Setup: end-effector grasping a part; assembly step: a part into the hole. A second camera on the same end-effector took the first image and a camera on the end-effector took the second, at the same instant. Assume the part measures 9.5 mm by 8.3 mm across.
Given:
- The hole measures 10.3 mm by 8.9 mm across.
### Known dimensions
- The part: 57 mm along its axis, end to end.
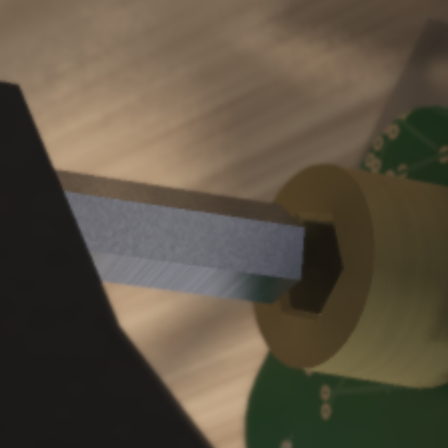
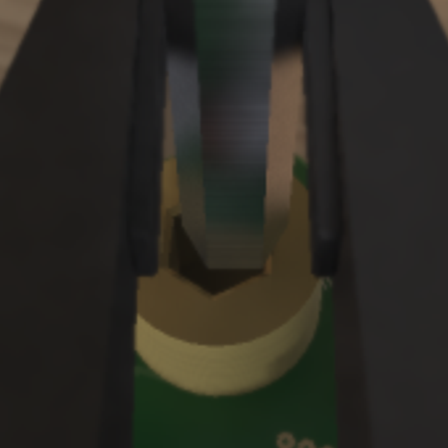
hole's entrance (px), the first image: (306, 264)
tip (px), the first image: (281, 254)
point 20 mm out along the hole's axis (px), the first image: (111, 229)
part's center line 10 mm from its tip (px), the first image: (184, 240)
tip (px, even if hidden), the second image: (234, 227)
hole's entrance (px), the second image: (217, 240)
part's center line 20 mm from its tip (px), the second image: (234, 118)
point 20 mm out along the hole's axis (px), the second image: (209, 126)
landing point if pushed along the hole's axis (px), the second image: (235, 246)
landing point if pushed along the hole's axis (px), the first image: (316, 260)

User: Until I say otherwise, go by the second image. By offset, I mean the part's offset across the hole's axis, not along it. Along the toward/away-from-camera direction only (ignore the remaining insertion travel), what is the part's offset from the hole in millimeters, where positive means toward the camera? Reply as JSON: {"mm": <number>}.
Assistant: {"mm": 1}

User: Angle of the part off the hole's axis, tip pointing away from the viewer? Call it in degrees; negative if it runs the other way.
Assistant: 3

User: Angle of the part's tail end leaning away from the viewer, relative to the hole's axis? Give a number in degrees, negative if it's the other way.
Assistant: -3
